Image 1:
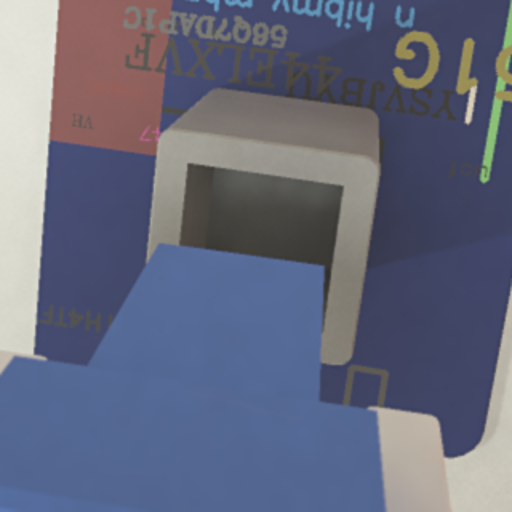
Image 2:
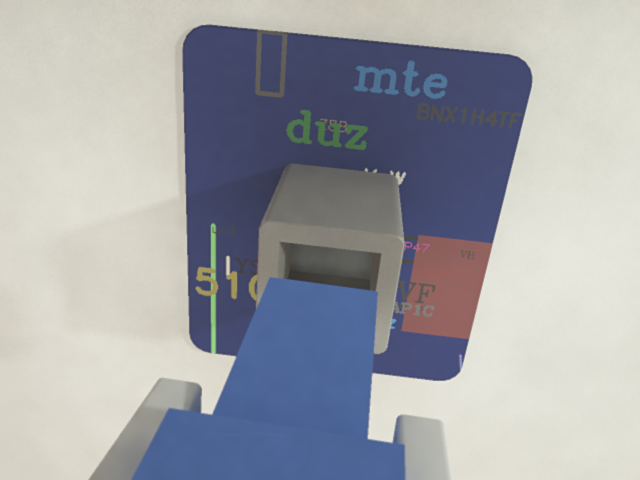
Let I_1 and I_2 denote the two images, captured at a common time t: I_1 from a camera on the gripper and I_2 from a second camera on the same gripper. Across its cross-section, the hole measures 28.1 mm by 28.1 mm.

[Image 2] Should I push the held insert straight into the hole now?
Not yet. Swing the held insert's rear end 2° right, pivoting on its tip. Shift the held insert 4.8 mm away from the camera. Then guide it straight in.
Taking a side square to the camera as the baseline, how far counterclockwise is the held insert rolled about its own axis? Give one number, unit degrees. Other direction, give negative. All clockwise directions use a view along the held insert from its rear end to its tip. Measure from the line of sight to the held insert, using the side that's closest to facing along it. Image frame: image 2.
6
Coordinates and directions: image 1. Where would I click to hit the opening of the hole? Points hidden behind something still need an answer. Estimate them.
[255, 249]
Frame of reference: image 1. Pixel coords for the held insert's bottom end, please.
[232, 331]
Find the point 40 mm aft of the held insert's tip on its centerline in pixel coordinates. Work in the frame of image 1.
[191, 483]
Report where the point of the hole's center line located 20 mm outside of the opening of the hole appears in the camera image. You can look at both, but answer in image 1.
[240, 289]
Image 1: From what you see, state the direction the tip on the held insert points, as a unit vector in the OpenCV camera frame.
[0.10, -0.20, 0.97]
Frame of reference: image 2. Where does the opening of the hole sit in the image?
[325, 291]
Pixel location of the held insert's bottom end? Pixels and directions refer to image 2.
[319, 329]
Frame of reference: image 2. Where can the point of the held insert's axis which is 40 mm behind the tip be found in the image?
[290, 458]
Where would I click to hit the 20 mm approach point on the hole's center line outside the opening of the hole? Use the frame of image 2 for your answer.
[319, 332]
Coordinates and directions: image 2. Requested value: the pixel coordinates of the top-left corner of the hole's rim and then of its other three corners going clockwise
[279, 241], [381, 253], [368, 337], [274, 325]
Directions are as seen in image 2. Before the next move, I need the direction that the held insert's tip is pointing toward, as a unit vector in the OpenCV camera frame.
[0.13, -0.43, 0.89]
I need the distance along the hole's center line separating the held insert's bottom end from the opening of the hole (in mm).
25.4 mm
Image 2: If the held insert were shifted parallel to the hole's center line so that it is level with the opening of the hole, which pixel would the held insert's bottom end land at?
[327, 276]
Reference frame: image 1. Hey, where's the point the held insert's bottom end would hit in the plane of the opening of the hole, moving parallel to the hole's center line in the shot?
[253, 274]
